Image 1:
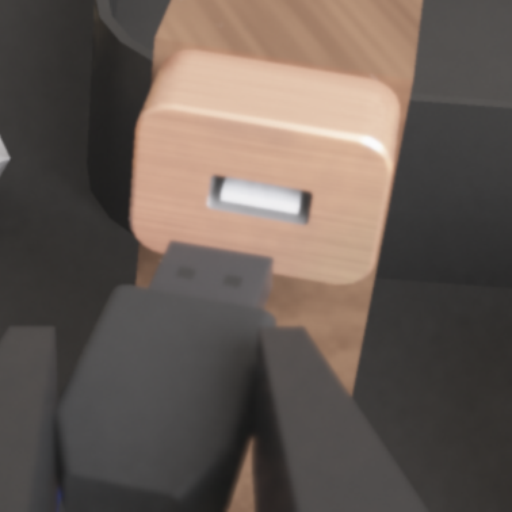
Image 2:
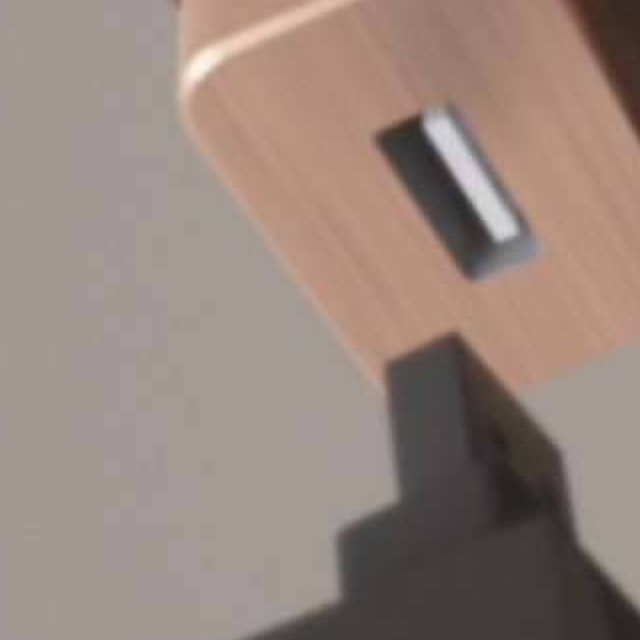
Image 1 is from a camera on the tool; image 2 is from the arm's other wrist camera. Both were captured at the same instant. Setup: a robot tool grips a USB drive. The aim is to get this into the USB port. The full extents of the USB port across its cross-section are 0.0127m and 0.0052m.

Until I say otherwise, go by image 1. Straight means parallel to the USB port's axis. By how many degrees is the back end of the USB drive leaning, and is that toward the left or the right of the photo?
4.1°, toward the left.
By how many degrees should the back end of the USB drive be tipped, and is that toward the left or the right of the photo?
4.1°, toward the right.
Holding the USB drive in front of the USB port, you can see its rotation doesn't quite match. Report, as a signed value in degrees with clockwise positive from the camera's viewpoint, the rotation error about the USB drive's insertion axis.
-4.0 degrees
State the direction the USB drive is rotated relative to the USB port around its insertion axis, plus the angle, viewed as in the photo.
counterclockwise, 4.0°
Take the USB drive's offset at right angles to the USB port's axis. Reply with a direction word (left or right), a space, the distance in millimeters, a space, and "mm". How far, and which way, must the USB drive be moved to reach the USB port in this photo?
right 2 mm
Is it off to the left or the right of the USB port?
left
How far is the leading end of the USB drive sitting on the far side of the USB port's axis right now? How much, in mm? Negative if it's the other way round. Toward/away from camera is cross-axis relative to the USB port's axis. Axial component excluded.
-1
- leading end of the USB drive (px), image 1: [221, 263]
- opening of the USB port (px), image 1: [259, 200]
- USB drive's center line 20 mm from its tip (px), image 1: [174, 377]
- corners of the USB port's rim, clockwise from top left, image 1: [210, 173], [313, 191], [308, 226], [206, 208]
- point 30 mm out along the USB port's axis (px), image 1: [217, 361]
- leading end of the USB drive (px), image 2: [474, 407]
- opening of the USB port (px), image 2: [460, 194]
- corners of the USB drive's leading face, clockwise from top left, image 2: [379, 361], [454, 324], [564, 450], [493, 484]
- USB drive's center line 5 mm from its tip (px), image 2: [485, 475]
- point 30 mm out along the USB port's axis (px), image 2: [508, 567]
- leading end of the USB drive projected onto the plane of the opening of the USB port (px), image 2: [453, 232]
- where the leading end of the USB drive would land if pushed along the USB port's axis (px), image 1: [242, 186]
